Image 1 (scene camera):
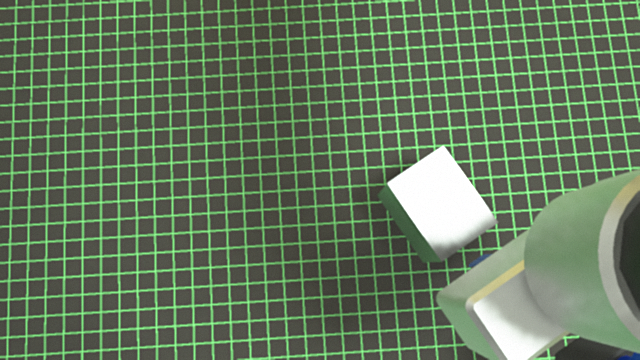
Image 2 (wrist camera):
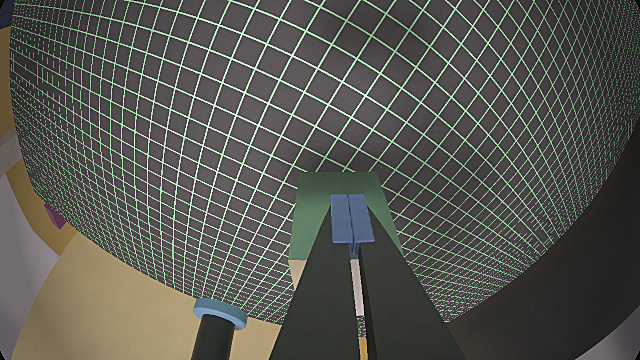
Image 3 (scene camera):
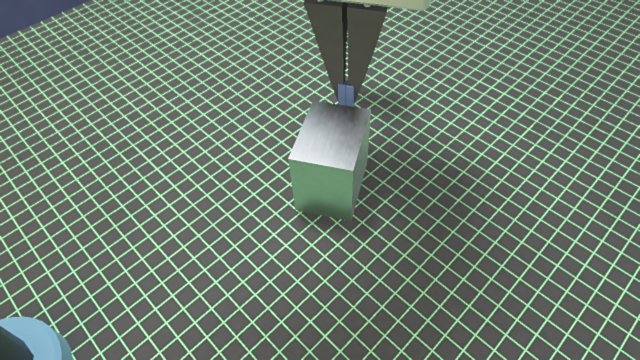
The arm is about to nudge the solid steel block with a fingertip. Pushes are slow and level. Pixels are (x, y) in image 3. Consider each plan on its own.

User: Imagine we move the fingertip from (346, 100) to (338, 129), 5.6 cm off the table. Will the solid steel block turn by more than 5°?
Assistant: No.

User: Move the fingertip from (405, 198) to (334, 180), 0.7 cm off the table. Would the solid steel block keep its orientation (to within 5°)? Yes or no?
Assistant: Yes

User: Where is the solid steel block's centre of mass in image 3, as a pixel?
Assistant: (332, 161)
